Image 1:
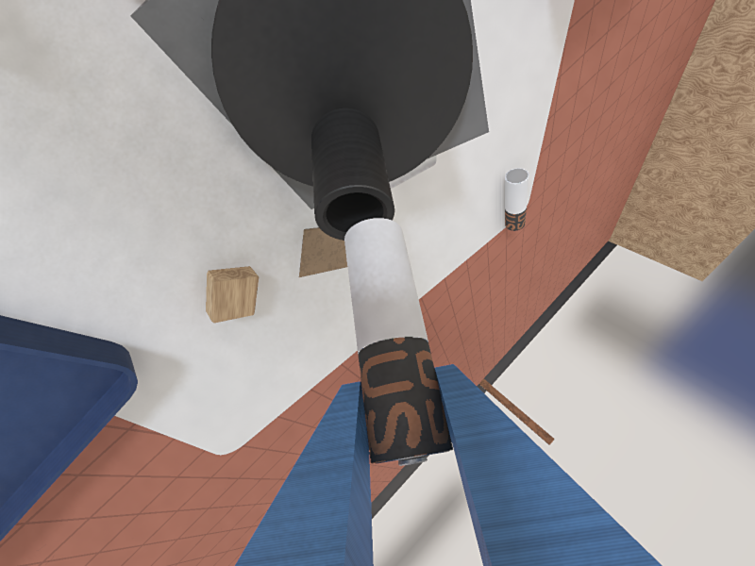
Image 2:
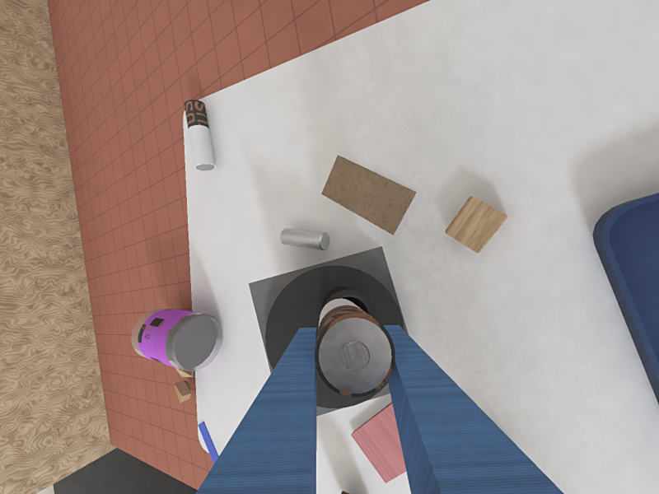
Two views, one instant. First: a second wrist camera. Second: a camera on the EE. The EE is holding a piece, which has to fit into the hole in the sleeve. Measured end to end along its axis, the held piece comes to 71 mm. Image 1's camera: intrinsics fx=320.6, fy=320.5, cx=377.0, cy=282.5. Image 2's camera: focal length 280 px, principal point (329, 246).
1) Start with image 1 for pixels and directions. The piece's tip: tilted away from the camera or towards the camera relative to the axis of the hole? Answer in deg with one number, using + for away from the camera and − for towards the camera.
-1
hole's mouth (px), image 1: (355, 216)
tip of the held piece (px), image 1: (373, 237)
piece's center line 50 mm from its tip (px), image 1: (398, 377)
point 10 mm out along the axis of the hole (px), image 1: (358, 237)
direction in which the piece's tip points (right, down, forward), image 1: [-0.14, -0.86, 0.49]
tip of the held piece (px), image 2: (340, 319)
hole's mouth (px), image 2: (349, 317)
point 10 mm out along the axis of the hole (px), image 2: (351, 319)
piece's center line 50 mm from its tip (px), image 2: (348, 339)
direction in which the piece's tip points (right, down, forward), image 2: [-0.02, 0.13, 0.99]
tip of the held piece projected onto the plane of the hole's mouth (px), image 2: (339, 316)
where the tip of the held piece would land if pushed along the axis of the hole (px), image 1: (370, 214)
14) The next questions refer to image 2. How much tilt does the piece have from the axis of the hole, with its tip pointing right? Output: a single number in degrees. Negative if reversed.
1
